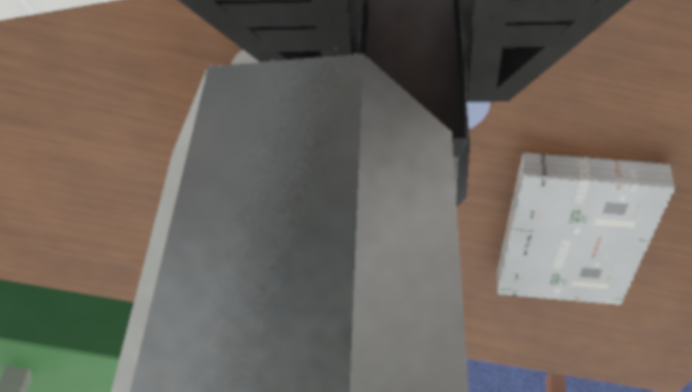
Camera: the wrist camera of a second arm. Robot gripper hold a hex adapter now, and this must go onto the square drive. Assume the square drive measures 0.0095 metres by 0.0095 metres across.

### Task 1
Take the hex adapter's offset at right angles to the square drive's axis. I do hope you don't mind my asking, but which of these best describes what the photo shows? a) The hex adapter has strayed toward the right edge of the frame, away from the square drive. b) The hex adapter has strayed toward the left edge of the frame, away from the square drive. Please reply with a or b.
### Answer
b
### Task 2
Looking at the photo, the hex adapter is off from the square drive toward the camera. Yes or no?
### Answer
Yes
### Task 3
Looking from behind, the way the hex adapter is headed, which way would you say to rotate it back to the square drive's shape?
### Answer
Clockwise.
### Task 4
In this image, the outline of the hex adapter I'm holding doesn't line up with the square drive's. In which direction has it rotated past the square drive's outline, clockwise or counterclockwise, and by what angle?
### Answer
Counterclockwise, 5.1°.
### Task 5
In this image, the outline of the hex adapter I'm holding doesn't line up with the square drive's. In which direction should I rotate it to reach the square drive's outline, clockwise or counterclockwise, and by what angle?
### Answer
Clockwise, 5.1°.
